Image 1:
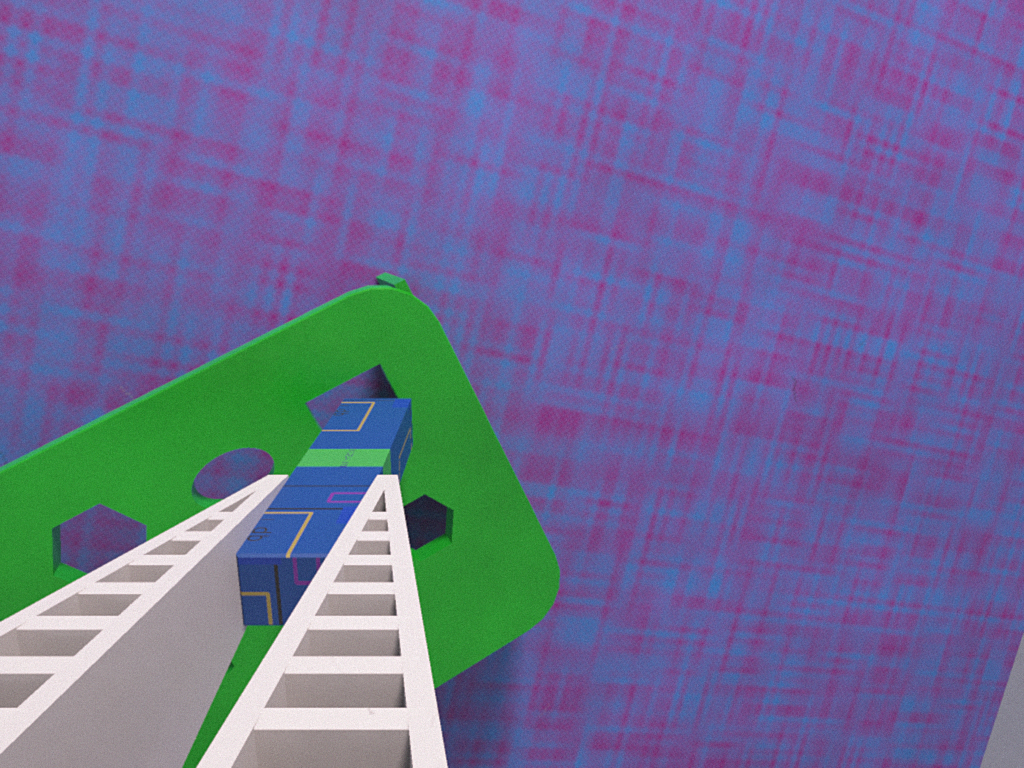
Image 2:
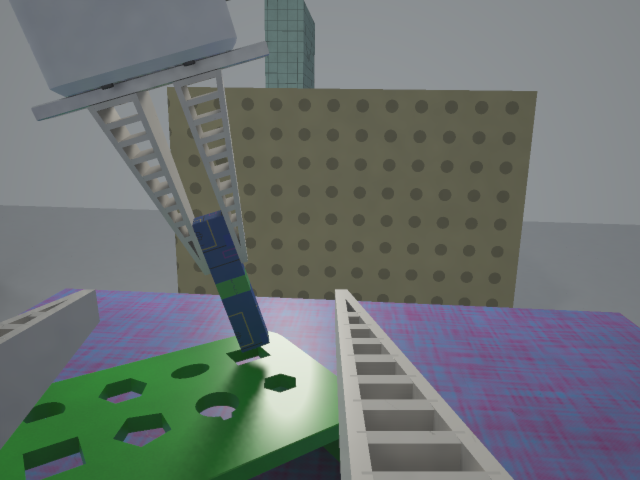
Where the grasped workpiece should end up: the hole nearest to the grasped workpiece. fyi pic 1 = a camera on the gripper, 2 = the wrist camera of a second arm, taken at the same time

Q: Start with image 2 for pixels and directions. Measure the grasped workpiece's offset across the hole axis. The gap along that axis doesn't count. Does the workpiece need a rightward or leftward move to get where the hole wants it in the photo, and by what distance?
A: Leftward, 4 mm
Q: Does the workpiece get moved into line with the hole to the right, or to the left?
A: left
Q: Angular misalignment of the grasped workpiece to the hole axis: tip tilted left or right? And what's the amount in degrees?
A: 17° right
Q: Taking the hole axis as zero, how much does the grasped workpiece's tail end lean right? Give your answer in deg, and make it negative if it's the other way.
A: -17
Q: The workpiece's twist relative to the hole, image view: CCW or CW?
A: CW
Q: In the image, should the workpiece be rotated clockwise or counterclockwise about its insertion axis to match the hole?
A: counterclockwise
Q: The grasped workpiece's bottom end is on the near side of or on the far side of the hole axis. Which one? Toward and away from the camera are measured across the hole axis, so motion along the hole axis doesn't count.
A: near side
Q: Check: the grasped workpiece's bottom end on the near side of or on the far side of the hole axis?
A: near side
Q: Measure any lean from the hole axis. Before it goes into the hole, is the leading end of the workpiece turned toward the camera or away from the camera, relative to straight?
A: away
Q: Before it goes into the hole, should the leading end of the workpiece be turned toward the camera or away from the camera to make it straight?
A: toward
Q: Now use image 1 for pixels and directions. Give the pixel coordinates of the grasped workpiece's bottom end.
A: (379, 421)
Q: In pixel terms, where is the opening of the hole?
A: (358, 411)
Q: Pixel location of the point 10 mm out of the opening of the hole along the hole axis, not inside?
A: (363, 420)
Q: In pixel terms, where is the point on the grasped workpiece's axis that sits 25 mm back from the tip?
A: (359, 460)
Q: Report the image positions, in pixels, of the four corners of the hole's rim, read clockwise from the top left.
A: (304, 403), (380, 363), (409, 419), (336, 459)
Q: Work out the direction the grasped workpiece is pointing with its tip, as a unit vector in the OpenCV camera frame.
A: [0.00, -0.27, 0.96]
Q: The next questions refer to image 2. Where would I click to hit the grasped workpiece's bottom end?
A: (255, 342)
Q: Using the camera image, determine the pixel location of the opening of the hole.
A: (248, 354)
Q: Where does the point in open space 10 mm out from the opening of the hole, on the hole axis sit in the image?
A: (248, 337)
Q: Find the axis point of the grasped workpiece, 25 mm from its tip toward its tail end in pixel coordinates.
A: (240, 303)
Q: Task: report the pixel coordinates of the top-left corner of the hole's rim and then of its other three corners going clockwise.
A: (225, 353), (258, 344), (271, 355), (238, 365)
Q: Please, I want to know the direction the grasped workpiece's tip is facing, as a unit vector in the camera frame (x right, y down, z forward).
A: [0.26, 0.90, 0.35]
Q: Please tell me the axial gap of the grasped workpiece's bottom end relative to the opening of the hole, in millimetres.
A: 7
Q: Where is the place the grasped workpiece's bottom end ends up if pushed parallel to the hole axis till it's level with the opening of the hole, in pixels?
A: (255, 354)
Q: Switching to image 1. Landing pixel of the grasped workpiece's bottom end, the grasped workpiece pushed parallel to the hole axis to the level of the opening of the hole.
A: (375, 414)
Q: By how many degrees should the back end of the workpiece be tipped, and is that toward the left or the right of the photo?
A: 17°, toward the right.
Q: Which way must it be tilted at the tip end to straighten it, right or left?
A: left
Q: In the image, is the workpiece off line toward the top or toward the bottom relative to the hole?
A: Toward the bottom
